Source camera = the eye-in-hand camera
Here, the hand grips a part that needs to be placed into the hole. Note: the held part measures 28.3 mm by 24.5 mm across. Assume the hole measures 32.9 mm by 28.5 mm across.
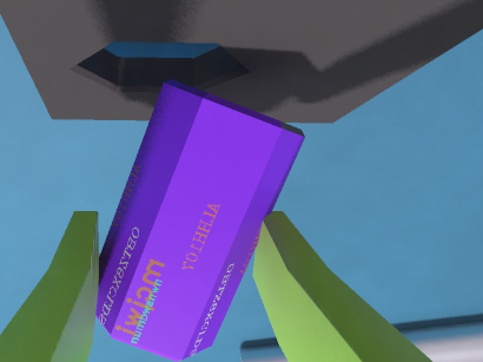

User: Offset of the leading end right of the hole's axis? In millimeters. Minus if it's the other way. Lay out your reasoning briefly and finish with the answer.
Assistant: Leading end at [237, 104], hole at [160, 70]
Gap along the axis ≈ 7.7 mm
Pushed straight in, it lands at [237, 63]
Its miss has a component of 77.0 px right
Scale that way ≈ 5.31 px/mm
Offset = 77.0 / 5.31 = 14.5 mm
Final answer: 14.5

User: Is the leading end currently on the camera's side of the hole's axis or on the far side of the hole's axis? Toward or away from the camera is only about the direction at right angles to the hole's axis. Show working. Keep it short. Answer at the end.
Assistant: Leading end at [237, 104], hole at [160, 70]
Gap along the axis ≈ 7.7 mm
Pushed straight in, it lands at [237, 63]
Its miss has a component of 5.8 px towards the camera
Scale that way ≈ 1.67 px/mm
Offset = 5.8 / 1.67 = 3.5 mm
Final answer: camera's side

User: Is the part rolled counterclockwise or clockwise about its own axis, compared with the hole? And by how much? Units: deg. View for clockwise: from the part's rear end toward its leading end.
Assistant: 1° counterclockwise

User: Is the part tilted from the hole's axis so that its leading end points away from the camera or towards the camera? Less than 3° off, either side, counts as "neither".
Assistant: towards

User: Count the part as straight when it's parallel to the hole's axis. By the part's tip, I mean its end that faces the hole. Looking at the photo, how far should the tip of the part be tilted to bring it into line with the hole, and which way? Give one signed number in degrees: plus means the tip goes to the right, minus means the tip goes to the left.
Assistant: -21°

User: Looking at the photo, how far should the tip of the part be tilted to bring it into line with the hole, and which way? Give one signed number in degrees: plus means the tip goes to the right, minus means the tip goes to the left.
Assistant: -21°
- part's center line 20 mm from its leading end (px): [196, 203]
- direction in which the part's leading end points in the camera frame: [0.35, -0.90, -0.28]
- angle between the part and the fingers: 82°
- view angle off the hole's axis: 73°
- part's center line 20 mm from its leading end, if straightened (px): [236, 212]
